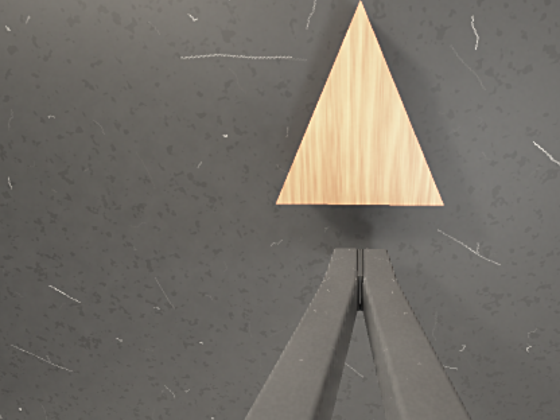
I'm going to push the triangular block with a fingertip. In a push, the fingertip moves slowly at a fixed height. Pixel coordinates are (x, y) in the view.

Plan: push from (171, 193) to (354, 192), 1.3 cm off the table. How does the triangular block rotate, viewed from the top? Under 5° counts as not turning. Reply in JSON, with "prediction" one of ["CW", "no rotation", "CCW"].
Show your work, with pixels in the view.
In the view, it goes mostly right.
The center of mass is at (359, 138).
The push's line passes below the center of mass.
Pushing right, below the center of mass, turns it counterclockwise.
Answer: {"prediction": "CCW"}
